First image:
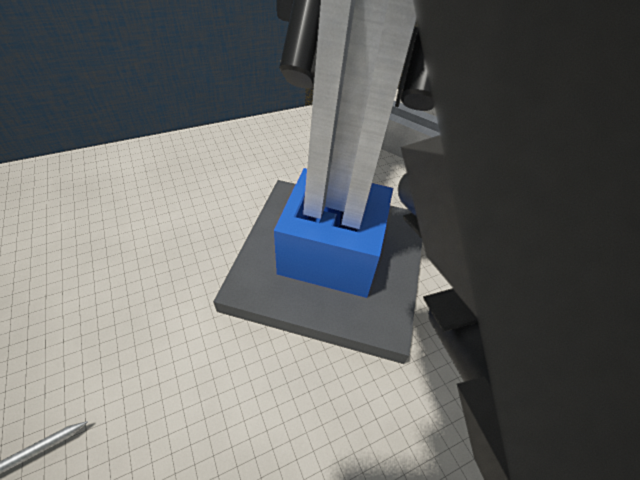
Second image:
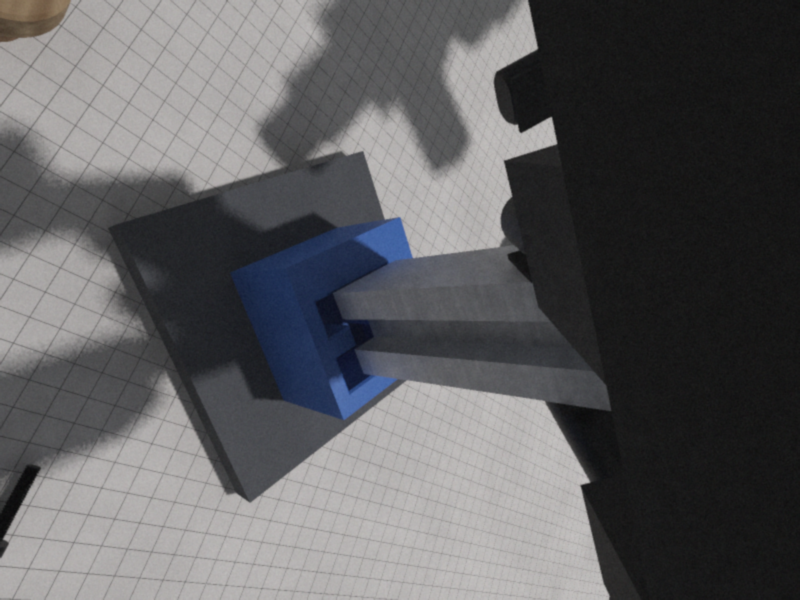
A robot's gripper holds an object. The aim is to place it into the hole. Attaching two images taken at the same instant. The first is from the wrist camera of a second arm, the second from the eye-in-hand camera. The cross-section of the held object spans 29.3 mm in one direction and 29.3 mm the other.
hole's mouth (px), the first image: x=333, y=202
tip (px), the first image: x=337, y=202
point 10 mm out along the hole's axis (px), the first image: x=335, y=188
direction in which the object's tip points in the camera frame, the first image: [-0.10, 0.63, 0.77]
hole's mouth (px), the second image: x=369, y=325
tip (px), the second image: x=380, y=315
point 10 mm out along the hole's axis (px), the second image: x=388, y=327
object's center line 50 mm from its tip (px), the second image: x=499, y=315
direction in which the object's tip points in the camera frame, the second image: [-0.67, 0.03, 0.74]
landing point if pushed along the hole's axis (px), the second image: x=373, y=314
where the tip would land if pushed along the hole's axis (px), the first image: x=337, y=207
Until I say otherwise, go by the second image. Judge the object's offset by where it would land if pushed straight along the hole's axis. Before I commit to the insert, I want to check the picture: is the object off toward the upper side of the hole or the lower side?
It's off toward the upper side in the picture.
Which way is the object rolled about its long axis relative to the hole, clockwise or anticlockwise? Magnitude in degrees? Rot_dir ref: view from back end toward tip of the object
0°
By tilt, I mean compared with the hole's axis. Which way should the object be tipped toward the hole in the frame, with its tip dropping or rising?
rising
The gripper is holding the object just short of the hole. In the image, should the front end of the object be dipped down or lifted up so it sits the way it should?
up
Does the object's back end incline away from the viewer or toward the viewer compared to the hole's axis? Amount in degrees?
toward, 1°
